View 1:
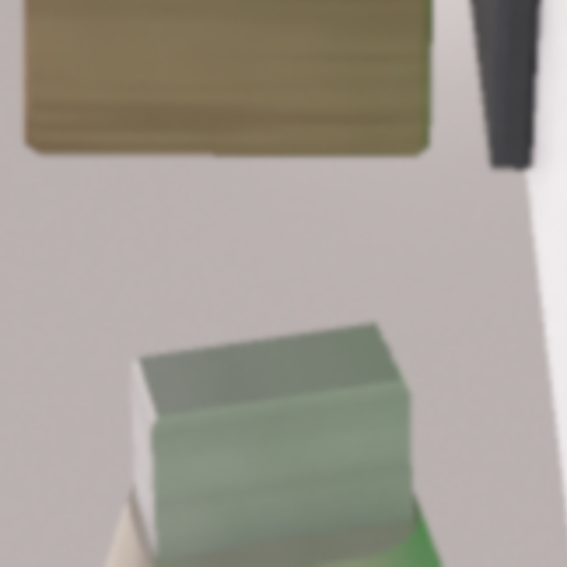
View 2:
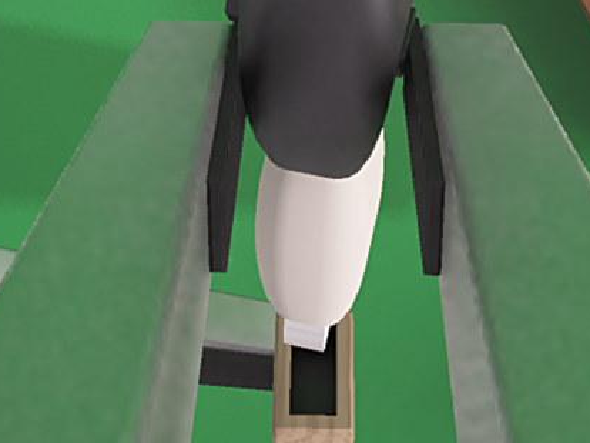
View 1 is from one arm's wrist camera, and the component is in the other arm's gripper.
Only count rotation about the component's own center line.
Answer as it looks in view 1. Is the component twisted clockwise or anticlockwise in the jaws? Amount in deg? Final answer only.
Anticlockwise, 11.9 degrees

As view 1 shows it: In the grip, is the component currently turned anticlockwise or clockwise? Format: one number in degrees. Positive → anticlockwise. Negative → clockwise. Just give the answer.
11.9

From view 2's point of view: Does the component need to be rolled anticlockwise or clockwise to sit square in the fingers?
Anticlockwise
